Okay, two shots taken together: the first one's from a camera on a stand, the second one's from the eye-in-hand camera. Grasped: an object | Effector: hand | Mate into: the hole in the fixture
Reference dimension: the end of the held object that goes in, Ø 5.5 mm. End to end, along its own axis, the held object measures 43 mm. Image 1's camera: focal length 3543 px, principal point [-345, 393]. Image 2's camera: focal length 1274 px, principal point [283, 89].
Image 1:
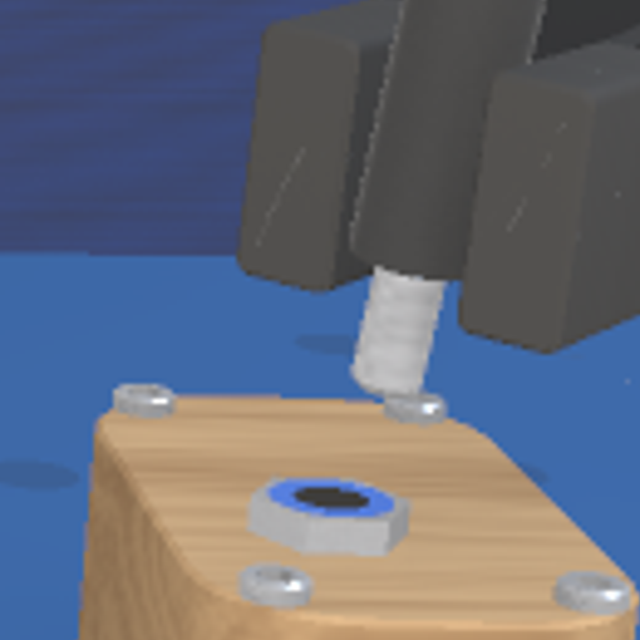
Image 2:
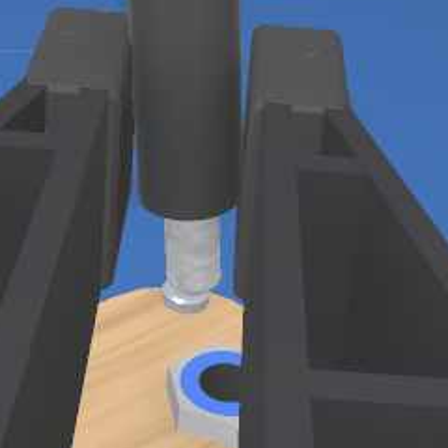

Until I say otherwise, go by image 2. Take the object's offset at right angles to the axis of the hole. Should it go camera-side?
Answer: Yes.
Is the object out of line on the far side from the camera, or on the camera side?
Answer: On the far side from the camera, 1.9 mm.
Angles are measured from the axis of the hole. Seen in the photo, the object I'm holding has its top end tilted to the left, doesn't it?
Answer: Yes
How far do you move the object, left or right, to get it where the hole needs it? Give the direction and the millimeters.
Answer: 4.9 mm right
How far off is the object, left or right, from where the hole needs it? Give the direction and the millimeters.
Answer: 4.9 mm left
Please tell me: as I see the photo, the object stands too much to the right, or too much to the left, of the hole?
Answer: Too much to the left
